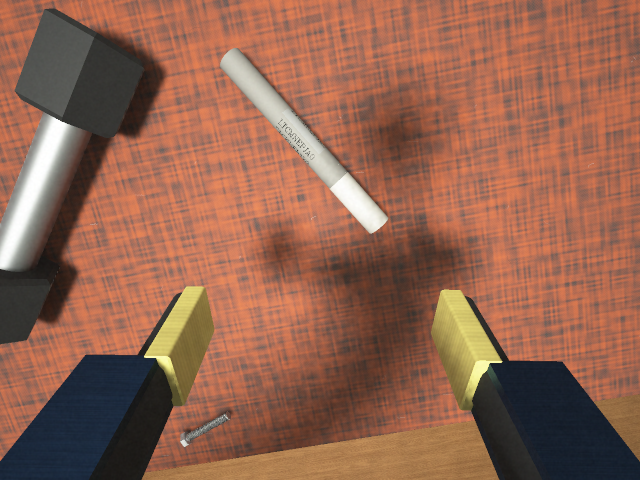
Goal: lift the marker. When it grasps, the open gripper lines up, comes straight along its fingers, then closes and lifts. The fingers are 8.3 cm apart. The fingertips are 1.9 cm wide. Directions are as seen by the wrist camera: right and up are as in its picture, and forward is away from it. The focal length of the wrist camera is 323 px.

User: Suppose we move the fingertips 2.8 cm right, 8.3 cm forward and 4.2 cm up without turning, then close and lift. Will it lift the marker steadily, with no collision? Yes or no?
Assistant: No
